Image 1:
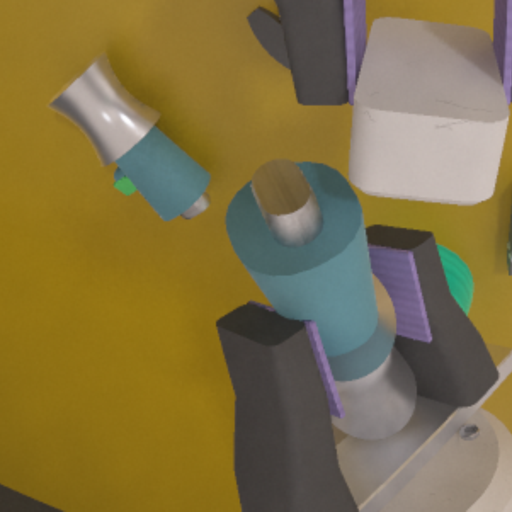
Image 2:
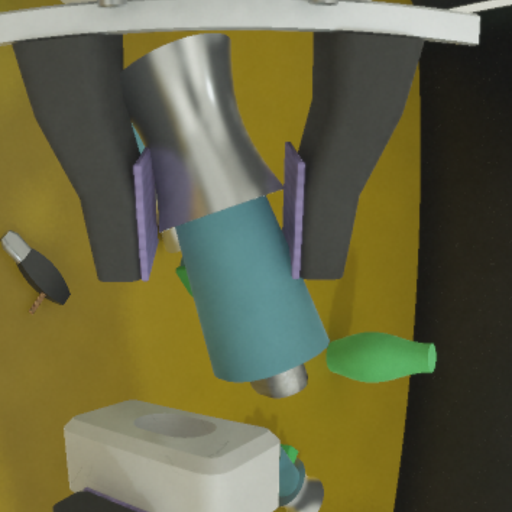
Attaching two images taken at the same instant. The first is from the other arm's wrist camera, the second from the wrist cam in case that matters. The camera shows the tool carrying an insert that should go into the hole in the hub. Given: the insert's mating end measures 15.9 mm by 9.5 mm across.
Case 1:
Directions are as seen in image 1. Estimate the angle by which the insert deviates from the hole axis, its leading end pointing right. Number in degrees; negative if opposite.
-14.5
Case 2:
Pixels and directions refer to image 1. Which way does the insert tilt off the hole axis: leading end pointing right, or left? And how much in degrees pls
left, 14.5°
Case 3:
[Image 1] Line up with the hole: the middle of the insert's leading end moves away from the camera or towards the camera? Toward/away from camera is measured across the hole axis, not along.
away
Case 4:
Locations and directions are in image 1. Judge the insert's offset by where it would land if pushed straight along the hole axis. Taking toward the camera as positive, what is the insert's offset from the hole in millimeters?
9.9 mm
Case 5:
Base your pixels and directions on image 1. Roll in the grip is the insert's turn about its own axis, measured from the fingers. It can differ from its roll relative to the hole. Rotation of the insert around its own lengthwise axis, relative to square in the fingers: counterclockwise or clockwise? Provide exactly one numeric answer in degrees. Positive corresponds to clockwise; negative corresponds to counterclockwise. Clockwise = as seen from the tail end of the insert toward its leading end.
-25.8
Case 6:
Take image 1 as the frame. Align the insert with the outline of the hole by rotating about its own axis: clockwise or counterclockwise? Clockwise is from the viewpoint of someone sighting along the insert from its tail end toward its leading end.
counterclockwise
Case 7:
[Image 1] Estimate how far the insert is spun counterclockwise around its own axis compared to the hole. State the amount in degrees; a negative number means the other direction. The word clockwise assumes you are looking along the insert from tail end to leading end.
-28.6
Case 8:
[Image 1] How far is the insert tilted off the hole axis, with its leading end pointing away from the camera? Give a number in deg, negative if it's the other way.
-12.5
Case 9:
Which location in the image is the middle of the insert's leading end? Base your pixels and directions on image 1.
(280, 185)
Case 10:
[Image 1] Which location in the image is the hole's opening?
(415, 144)
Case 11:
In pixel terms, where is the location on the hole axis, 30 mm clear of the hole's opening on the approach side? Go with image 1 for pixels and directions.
(399, 271)
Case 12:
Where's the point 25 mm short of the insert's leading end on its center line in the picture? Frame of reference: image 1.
(315, 273)
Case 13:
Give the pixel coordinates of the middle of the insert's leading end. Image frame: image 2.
(281, 387)
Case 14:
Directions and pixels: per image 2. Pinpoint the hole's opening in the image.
(174, 424)
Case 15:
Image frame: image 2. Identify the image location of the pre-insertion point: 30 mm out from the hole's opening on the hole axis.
(170, 273)
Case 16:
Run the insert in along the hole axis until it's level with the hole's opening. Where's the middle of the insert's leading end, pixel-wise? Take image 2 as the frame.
(280, 407)
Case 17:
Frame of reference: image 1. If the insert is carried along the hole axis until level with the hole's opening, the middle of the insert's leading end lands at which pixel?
(280, 163)
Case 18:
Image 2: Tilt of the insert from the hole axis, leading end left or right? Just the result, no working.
right
